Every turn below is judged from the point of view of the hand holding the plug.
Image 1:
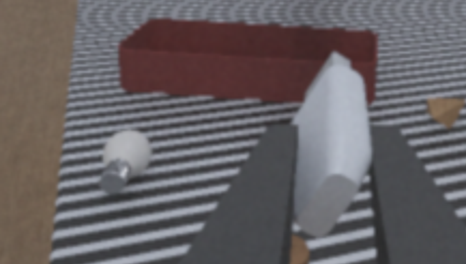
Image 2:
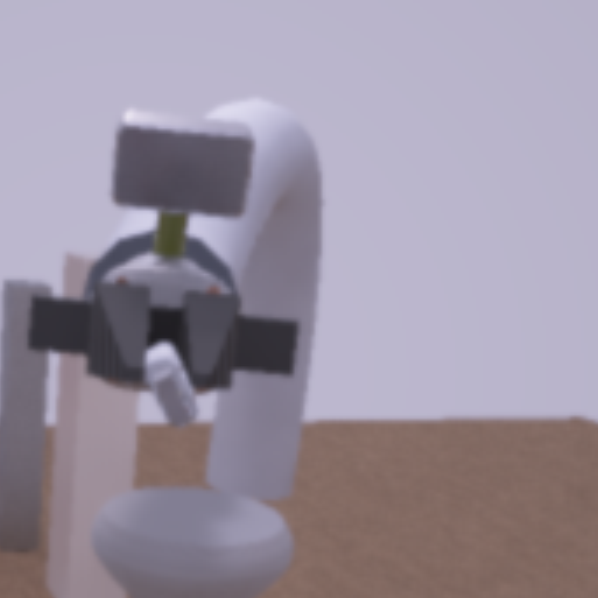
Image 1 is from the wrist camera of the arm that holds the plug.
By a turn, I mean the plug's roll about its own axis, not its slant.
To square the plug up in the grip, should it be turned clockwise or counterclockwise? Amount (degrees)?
counterclockwise, 31.7°
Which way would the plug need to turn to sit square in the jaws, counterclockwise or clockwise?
counterclockwise
